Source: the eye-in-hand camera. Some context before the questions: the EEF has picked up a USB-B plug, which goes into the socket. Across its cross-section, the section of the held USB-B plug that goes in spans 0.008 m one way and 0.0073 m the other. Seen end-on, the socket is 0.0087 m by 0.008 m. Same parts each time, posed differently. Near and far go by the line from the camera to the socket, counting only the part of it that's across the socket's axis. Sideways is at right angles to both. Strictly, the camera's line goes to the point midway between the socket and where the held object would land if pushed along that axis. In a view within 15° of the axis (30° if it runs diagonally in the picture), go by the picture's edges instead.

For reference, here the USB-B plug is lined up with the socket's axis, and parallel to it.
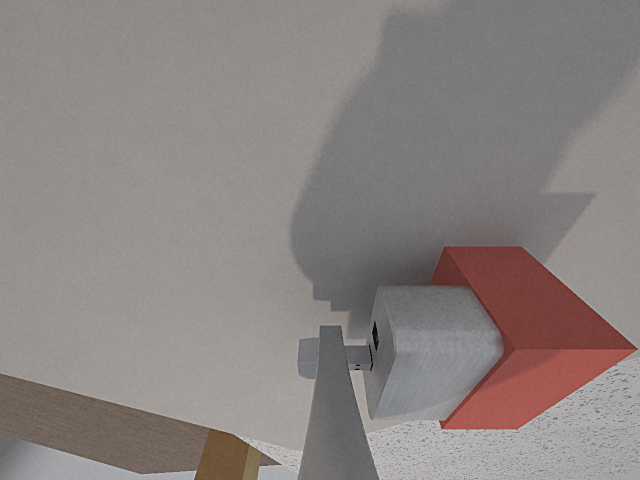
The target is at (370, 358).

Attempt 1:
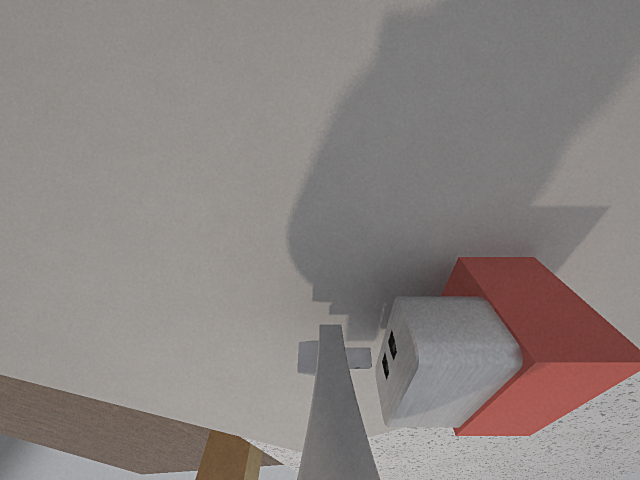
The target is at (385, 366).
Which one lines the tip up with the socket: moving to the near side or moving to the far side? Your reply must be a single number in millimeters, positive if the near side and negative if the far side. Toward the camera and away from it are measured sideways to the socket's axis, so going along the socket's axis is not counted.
-4.0
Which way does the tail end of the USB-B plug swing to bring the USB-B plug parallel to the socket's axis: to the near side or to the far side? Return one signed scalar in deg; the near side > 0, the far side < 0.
0

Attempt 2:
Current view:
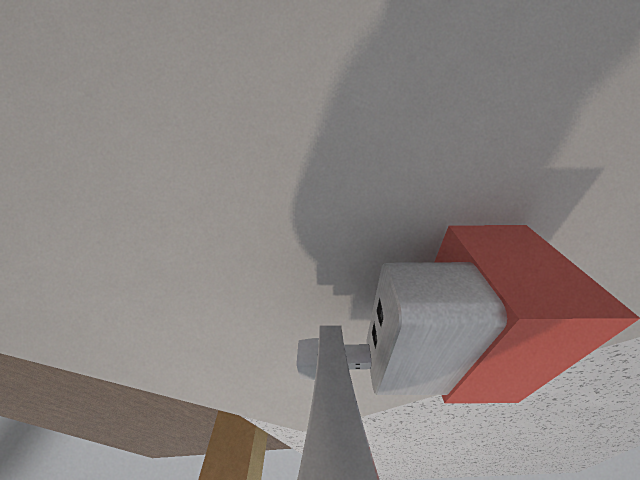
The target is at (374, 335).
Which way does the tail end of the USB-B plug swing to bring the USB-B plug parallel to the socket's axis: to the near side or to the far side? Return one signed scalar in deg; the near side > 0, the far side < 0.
+3

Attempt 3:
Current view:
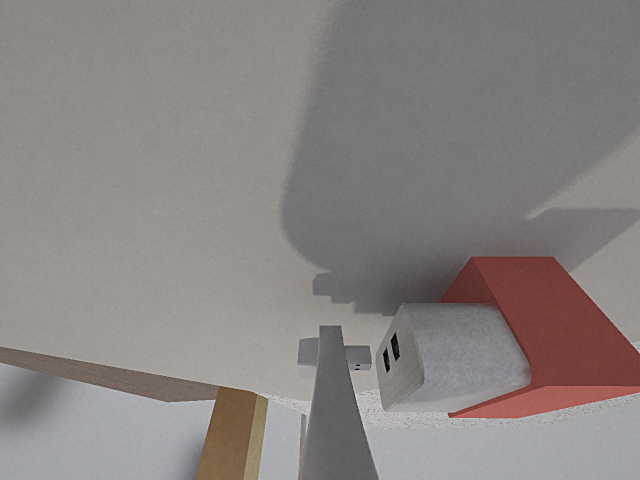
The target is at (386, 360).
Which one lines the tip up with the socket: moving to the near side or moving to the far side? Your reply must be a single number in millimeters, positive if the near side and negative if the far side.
-4.2
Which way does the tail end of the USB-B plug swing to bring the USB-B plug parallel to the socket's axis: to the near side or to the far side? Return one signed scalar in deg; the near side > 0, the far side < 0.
0

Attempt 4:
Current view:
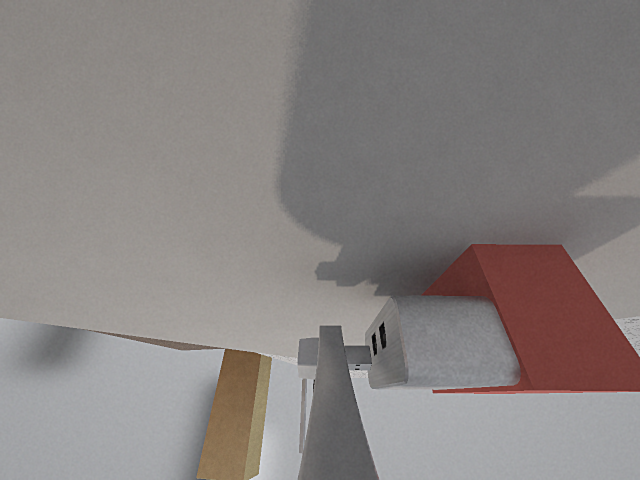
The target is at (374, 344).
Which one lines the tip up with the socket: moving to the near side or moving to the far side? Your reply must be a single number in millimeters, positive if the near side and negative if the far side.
-0.1
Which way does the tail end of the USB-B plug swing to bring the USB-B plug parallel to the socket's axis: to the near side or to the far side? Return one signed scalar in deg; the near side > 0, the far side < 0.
0

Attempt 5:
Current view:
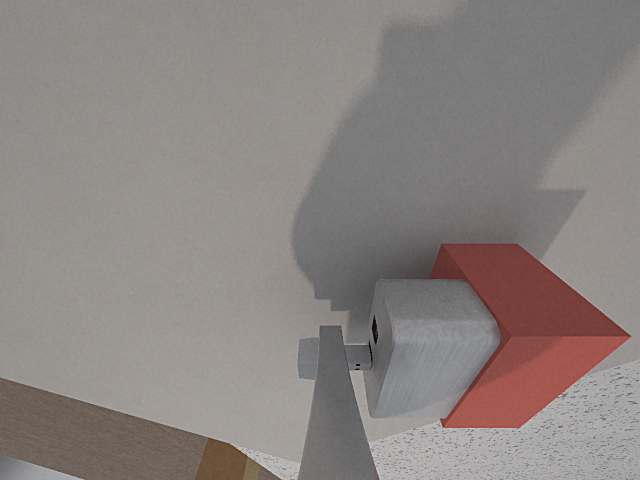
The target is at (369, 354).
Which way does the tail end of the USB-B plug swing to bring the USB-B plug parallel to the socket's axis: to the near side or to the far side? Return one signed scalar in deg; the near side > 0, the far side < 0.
0

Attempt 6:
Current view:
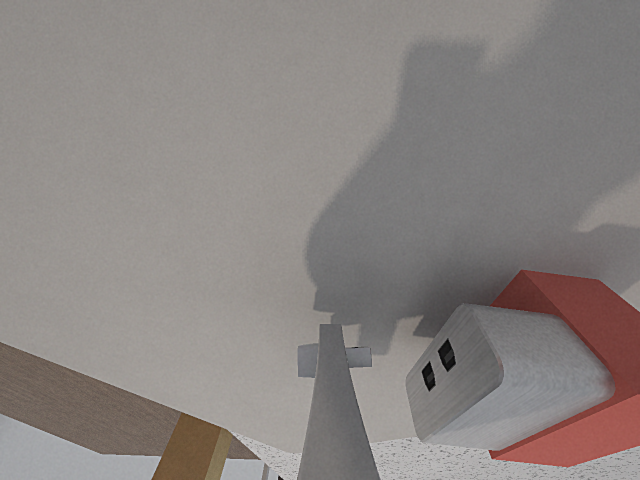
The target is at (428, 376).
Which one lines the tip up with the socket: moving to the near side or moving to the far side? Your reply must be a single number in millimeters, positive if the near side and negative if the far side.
+4.1
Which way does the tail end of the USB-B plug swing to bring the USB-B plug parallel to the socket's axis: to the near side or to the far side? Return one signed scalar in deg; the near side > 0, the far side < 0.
+8

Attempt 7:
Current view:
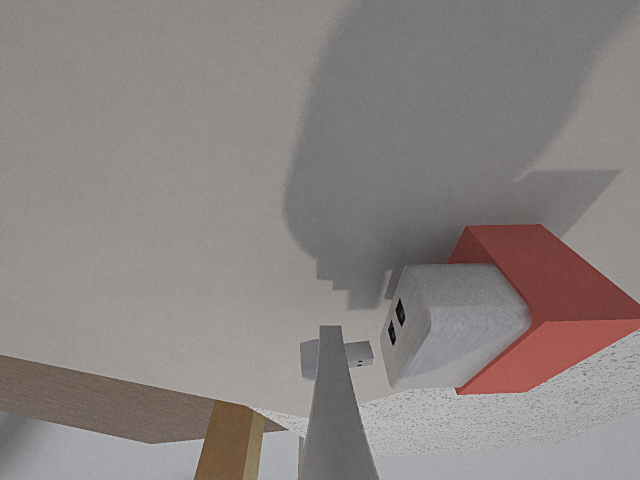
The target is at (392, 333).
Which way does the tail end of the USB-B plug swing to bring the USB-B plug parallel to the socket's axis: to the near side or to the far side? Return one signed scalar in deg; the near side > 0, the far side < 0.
-2
